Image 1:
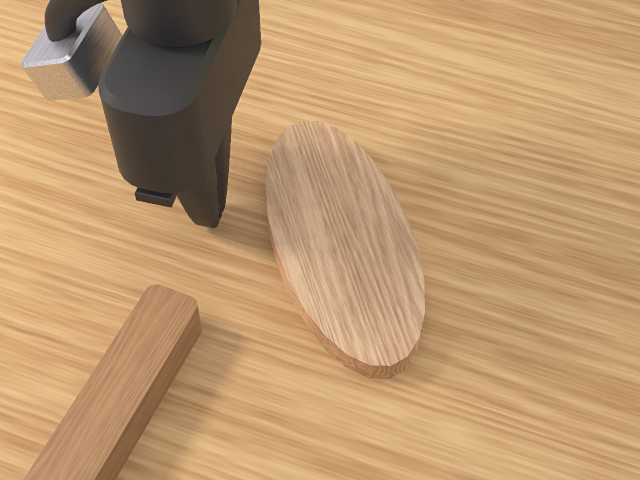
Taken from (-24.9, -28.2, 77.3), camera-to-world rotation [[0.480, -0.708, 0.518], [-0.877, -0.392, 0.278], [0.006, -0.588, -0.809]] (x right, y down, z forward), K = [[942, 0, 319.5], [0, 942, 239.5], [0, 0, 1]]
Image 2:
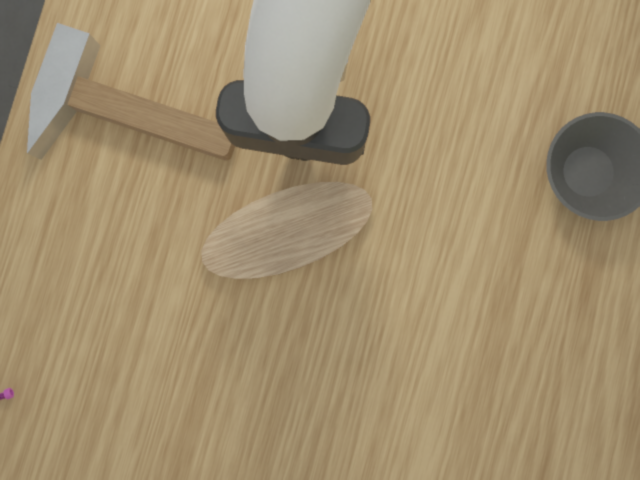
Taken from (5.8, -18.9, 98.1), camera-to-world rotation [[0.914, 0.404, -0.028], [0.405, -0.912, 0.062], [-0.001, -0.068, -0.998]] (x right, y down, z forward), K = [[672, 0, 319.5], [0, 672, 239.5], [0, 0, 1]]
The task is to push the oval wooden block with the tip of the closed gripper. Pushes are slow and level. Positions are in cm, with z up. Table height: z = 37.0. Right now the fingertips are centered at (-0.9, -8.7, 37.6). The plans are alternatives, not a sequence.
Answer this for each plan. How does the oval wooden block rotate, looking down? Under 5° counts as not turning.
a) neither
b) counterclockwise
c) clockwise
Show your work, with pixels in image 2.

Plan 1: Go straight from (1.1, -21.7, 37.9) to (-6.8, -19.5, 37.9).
Center of mass: (287, 230)
Path: (259, 292) to (189, 234)
Looking along the push, its line passes 5.9 cm left of the center of mass.
Pushing on the left turns it clockwise.
Answer: c

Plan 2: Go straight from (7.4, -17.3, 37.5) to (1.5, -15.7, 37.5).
Center of mass: (287, 230)
Path: (343, 277) to (291, 233)
The line of the push goes through the center of mass.
That leaves almost no lever to turn it.
Answer: a
